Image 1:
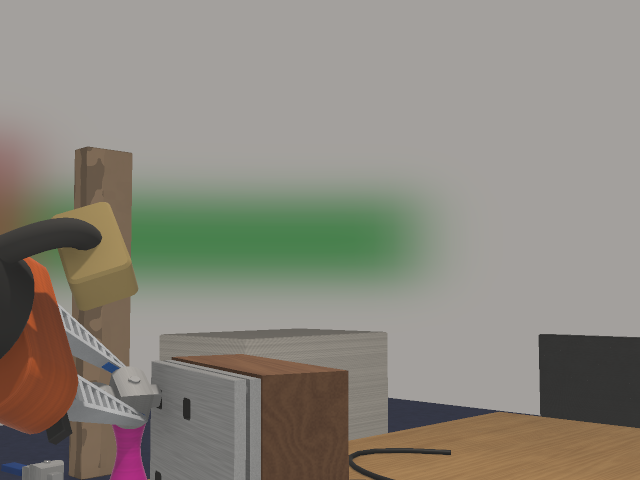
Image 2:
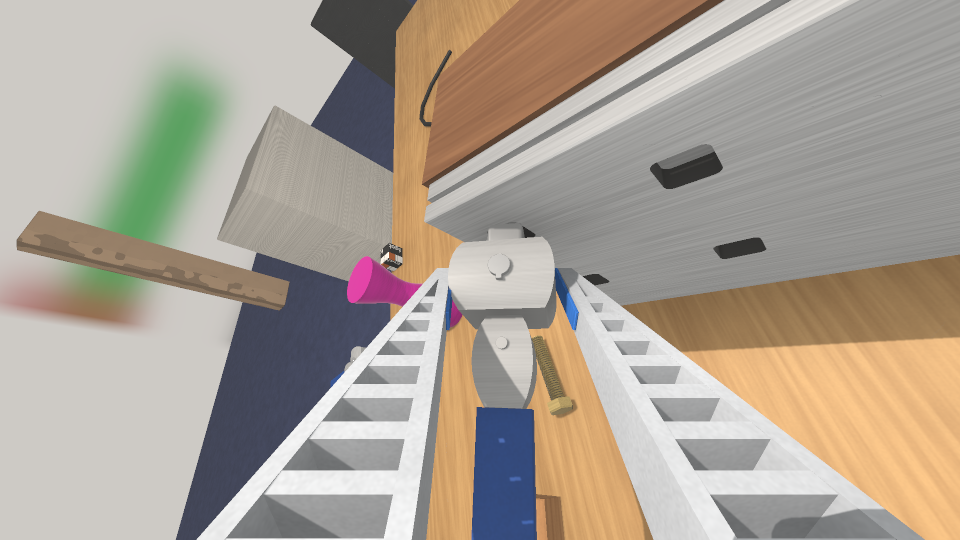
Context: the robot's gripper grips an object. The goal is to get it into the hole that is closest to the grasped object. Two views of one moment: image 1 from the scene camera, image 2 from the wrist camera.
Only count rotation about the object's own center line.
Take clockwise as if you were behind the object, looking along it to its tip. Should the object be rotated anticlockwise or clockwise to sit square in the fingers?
Clockwise

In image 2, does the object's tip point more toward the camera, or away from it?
Away
